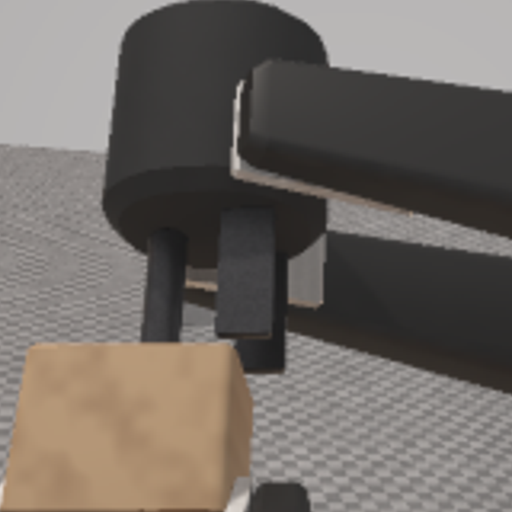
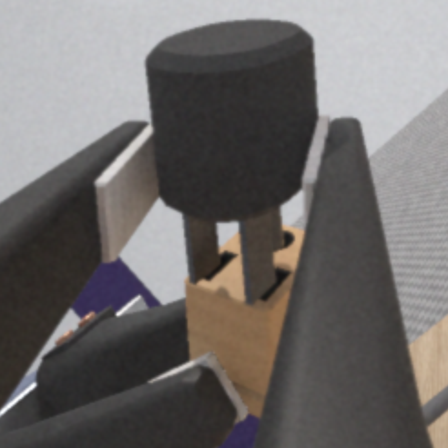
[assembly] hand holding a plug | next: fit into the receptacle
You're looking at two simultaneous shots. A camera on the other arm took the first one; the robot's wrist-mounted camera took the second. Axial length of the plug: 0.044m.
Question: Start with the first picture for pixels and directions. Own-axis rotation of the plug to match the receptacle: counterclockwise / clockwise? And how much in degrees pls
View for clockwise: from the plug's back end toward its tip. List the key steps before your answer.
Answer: Across its tip, its midline runs from (139, 359) to (277, 355)
Matched to the receptacle, that would run from (138, 358) to (278, 356)
So it's rolled about 2° clockwise
Answer: 2° counterclockwise
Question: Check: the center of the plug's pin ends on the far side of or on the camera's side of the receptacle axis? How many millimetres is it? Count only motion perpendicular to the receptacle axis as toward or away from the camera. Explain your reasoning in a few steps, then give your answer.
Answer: The first picture: tip at (208, 357), receptacle at (148, 375)
The second picture: tip at (251, 266), receptacle at (260, 257)
Let g be the gap along the axis, d the offset away from the first picture's camera, and s the offset to the right in the first picture
s ≈ 6.6 mm
In the first picture it looks 2.6 mm out along the axis: 0.94 g - 0.34 d + 0.01 s = 2.6
In the second picture it looks -1.7 mm across the axis (right is positive): 0.89 d - 0.45 s = -1.7
Solving: g = 3.2 mm, d = 1.4 mm
Answer: 1.4 mm to the far side
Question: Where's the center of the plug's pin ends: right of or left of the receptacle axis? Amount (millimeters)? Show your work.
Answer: Tip at (208, 357), receptacle at (148, 375)
Gap along the axis ≈ 3.2 mm
Pushed straight in, it lands at (206, 383)
Its miss has a component of 58.4 px right
Scale that way ≈ 8.83 px/mm
Offset = 58.4 / 8.83 = 6.6 mm
Answer: 6.6 mm right
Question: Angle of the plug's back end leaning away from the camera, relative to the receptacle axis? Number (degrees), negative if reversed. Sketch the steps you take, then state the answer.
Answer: Tip at (208, 357)
30 mm back along its center line: (221, 138)
If it were straight, that would be at (225, 143)
The difference has a component of 4.9 px towards the camera
At about 4.18 px/mm, that's 4.9 / 4.18 = 1.2 mm
Its back end leans asin(1.2 / 30) = 2° that way, so its tip points away from the camera
Answer: -2
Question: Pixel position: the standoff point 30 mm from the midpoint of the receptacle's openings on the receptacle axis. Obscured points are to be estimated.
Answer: (172, 153)
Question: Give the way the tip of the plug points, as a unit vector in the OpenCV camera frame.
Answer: [0.01, 0.90, -0.45]
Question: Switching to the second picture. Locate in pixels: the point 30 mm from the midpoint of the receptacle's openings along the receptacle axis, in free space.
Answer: (253, 114)
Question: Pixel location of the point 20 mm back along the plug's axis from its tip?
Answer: (242, 164)
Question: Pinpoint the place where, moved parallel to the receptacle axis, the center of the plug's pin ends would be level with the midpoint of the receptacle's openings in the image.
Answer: (252, 282)
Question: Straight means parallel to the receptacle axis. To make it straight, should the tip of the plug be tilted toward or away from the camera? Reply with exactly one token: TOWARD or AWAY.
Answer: AWAY
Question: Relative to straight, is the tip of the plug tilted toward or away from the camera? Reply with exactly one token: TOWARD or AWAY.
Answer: TOWARD
